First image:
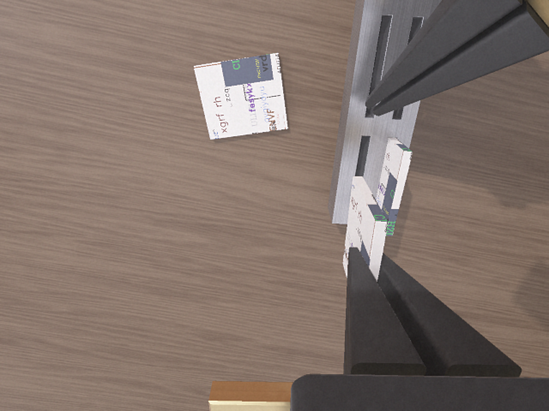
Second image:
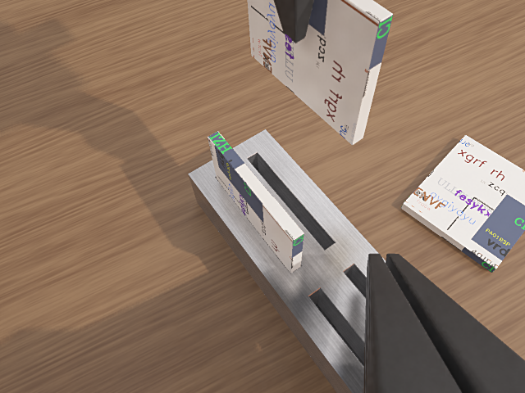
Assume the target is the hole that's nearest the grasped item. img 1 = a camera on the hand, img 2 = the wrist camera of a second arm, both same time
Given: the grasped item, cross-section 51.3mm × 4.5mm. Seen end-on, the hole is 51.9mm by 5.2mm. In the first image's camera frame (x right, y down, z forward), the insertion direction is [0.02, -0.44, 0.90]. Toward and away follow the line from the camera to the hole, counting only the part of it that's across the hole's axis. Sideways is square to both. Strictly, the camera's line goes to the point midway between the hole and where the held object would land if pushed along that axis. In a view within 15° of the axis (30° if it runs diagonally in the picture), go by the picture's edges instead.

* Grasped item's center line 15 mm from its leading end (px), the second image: (305, 59)
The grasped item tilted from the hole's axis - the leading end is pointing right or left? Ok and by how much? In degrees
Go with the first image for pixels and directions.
0.5° right
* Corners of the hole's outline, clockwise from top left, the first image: (361, 135), (370, 136), (356, 214), (348, 213)
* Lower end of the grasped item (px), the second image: (303, 94)
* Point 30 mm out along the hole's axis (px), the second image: (290, 154)
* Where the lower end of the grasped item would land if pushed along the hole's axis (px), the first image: (338, 188)
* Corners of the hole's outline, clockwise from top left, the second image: (247, 158), (257, 152), (335, 242), (324, 249)
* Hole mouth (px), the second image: (288, 197)
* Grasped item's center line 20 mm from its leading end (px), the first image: (359, 243)
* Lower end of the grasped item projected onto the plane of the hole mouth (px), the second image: (298, 169)
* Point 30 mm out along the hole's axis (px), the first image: (370, 196)
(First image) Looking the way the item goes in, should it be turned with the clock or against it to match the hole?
With it
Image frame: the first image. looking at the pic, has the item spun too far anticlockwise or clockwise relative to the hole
anticlockwise
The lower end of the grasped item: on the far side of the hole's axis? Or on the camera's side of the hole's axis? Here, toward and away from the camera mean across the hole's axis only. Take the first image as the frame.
Far side
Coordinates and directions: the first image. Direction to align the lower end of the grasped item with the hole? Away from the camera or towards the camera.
Towards
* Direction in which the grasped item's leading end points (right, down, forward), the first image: [0.02, -0.44, 0.90]
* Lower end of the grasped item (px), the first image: (351, 222)
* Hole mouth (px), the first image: (359, 177)
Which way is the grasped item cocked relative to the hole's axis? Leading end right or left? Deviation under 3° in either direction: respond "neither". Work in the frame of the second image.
neither
